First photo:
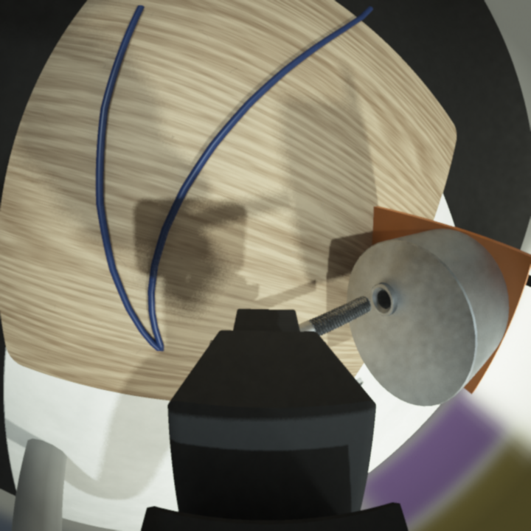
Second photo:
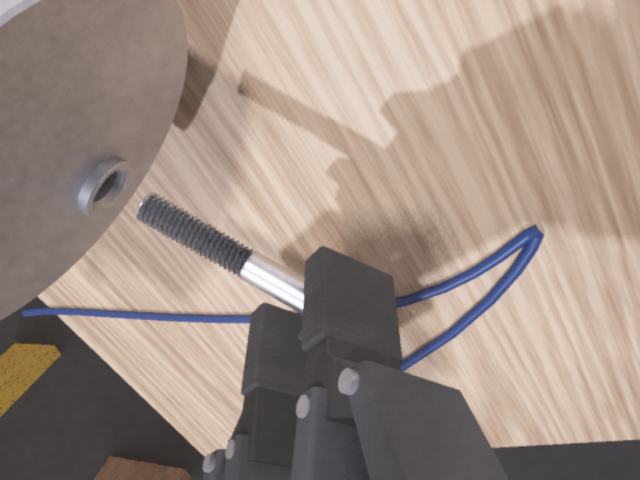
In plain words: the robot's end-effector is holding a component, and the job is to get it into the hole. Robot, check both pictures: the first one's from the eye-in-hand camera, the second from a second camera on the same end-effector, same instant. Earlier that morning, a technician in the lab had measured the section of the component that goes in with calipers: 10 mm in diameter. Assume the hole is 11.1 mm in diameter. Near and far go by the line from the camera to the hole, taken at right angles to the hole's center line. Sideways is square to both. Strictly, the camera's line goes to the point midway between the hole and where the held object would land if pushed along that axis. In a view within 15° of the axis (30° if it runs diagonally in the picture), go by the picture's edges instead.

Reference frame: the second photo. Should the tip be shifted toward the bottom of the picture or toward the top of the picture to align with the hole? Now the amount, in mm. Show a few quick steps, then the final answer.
Tip at (145,205), hole at (110,189)
Gap along the axis ≈ 10.3 mm
Pushed straight in, it lands at (115,186)
Its miss has a component of 5.0 px toward the top of the picture
Scale that way ≈ 3.46 px/mm
Offset = 5.0 / 3.46 = 1.4 mm
Final answer: 1.4 mm down
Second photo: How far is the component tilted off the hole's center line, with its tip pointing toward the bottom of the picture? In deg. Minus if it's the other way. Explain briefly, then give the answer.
Tip at (145,205)
50 mm back along its center line: (291,289)
If it were straight, that would be at (287,294)
The difference has a component of 6.4 px toward the top of the picture
At about 3.33 px/mm, that's 6.4 / 3.33 = 1.9 mm
Its back end leans asin(1.9 / 50) = 2° that way, so its tip points toward the bottom of the picture
Final answer: 2
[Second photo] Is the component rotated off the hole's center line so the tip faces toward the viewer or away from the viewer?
away
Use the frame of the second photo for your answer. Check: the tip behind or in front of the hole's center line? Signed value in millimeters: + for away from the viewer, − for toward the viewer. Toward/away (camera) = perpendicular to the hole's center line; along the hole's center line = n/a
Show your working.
The second photo: tip at (145,205), hole at (110,189)
The first photo: tip at (365,303), hole at (381,300)
Let g be the gap along the axis, d the offset away from the second photo's camera, and s the offset downward in the second photo
s ≈ -1.5 mm
In the second photo it looks 10.2 mm out along the axis: 0.94 g + 0.34 d = 10.2
In the first photo it looks -1.6 mm across the axis (down is positive): -1.0 d = -1.6
Solving: g = 10.3 mm, d = 1.6 mm
Final answer: 1.6
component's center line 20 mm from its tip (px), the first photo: (336,318)
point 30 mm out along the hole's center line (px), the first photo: (338,317)
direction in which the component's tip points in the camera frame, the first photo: [0.92, -0.29, 0.28]
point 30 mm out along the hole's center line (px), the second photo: (199,245)
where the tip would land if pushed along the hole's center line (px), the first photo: (378,298)
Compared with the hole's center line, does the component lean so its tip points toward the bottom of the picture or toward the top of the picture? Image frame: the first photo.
up
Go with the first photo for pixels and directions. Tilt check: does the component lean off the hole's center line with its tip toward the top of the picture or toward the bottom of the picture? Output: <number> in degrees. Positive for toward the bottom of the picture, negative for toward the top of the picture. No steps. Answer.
-4
